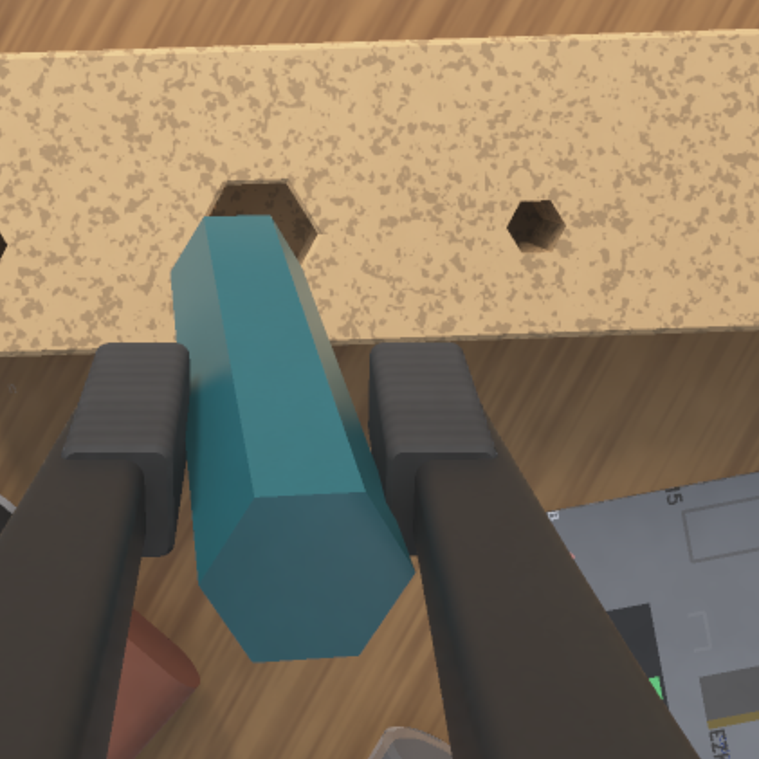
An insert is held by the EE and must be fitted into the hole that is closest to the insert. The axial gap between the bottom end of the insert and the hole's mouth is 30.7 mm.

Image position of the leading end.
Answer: [236, 270]
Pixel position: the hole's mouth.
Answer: [257, 236]
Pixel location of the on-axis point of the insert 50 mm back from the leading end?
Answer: [279, 454]
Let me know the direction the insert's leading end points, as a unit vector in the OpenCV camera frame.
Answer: [-0.12, -0.28, 0.95]
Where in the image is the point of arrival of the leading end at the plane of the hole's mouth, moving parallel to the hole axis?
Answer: [242, 250]
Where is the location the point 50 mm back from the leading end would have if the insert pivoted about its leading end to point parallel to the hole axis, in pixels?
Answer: [220, 326]
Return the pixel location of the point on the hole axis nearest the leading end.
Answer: [254, 254]
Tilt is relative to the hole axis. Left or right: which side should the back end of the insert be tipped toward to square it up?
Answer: Left
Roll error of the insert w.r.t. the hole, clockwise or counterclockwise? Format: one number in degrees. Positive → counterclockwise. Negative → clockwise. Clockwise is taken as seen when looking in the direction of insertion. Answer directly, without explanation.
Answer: -2
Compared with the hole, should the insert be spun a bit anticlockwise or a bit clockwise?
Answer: anticlockwise
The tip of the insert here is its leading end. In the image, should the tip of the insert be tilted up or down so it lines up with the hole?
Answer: down
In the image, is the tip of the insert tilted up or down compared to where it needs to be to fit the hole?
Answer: up
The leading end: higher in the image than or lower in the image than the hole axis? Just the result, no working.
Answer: lower
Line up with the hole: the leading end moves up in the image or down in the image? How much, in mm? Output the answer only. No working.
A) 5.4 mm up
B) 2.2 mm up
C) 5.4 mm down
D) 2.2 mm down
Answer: B
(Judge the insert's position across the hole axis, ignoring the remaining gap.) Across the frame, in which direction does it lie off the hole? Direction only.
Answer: left
